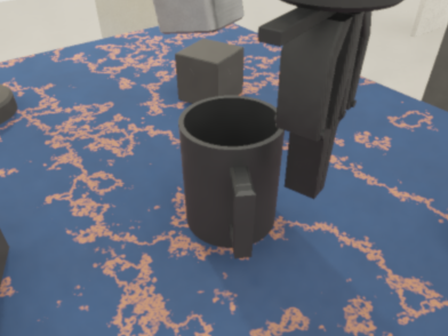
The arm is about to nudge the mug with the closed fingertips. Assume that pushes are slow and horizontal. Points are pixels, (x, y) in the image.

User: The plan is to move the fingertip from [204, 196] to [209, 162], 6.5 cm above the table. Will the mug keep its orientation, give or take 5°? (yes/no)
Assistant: no
